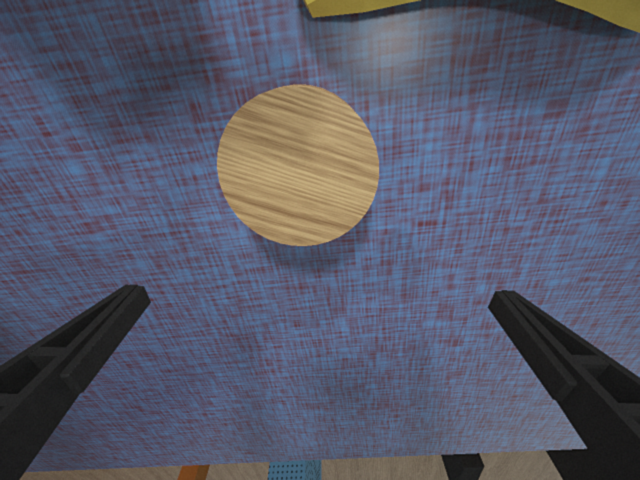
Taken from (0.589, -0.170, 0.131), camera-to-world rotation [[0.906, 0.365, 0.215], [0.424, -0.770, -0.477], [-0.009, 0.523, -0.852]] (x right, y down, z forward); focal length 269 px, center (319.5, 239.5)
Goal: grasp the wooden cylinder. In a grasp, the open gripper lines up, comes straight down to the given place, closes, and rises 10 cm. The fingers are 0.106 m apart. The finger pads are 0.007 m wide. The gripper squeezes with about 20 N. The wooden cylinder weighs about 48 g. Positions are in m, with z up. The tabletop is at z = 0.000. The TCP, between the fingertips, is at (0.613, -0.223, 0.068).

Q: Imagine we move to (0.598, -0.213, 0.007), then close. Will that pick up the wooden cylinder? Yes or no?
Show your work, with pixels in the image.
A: Open fingertips: (189, 177) and (412, 180)
Their height above the table: 0.007 m
Way in: clear.
The fingers overlap it by 0.017 m from their tips.
Width at the pads: 0.064 m
Once gripped, the pads press on it about 5° from head-on.
Weight: about 48 g
Center of mass: (300, 169), 0.006 m horizontally from the middle of where it's gripped
The pads can hold that.
Answer: Yes
